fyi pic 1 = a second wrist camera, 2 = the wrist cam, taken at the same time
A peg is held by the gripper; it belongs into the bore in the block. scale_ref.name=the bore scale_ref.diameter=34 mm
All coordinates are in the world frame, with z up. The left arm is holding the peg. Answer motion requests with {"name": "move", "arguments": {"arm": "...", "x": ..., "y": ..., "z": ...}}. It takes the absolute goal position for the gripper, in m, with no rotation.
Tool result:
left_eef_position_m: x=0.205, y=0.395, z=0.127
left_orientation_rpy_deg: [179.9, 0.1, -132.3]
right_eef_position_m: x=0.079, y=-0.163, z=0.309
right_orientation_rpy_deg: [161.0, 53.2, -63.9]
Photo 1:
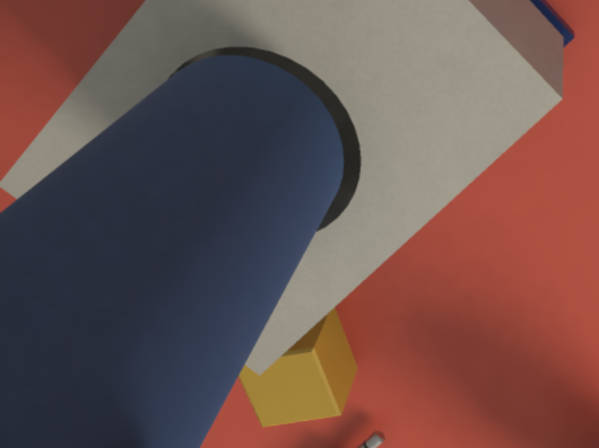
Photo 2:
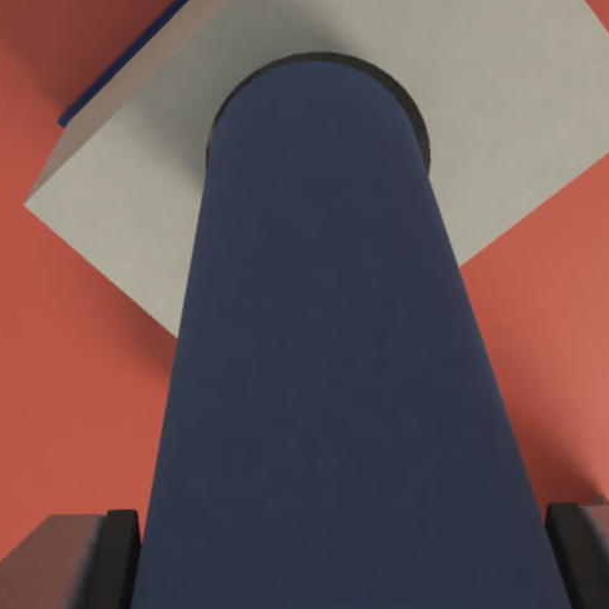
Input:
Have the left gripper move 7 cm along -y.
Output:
{"name": "move", "arguments": {"arm": "left", "x": 0.205, "y": 0.325, "z": 0.127}}
